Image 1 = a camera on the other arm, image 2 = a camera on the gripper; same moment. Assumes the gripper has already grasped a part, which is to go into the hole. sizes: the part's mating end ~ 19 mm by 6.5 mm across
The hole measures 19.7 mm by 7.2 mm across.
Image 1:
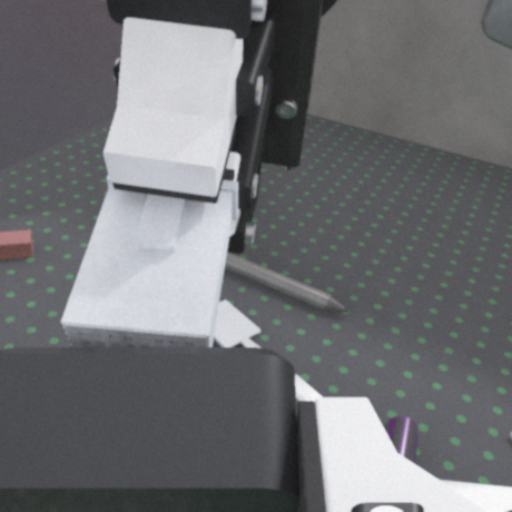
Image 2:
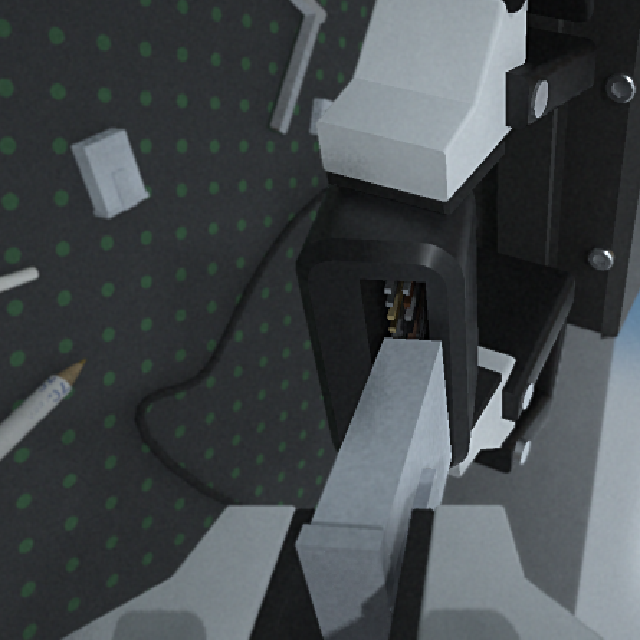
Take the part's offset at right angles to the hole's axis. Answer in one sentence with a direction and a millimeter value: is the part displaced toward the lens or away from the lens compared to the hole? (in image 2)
It is displaced 6.0 mm away from the lens.
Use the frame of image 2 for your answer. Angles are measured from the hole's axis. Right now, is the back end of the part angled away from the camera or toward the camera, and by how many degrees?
Toward the camera, 4 degrees
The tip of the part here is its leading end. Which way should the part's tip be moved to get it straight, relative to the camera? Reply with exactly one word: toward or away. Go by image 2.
toward
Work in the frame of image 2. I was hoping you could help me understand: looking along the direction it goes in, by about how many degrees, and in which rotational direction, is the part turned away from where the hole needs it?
2° counterclockwise
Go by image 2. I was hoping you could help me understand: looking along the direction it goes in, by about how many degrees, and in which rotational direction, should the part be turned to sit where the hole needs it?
2° clockwise
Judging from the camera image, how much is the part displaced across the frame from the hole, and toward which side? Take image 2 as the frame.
3.7 mm toward the right
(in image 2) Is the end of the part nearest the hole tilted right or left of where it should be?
right
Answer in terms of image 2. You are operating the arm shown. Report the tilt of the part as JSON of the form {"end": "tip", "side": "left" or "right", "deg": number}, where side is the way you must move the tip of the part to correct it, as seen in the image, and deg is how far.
{"end": "tip", "side": "left", "deg": 5}
